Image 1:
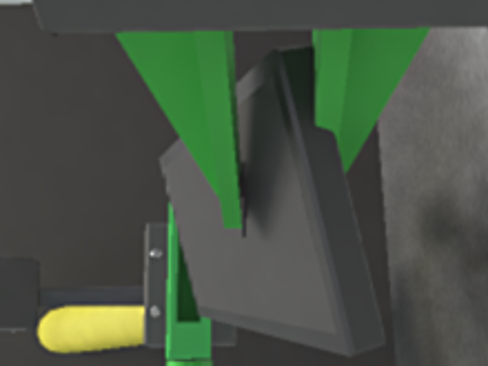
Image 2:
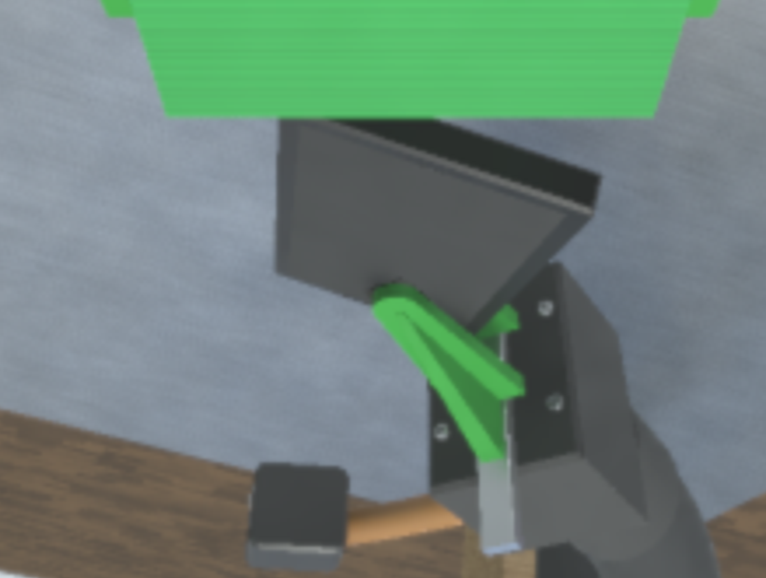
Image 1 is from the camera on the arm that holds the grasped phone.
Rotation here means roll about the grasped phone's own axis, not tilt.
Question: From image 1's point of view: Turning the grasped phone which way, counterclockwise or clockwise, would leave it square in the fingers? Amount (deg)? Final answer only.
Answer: 14° clockwise
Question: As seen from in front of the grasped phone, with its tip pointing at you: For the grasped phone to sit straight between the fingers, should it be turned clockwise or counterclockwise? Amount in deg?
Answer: 14° counterclockwise
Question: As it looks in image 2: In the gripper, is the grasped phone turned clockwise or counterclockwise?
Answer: Clockwise
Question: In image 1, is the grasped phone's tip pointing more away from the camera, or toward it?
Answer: Away
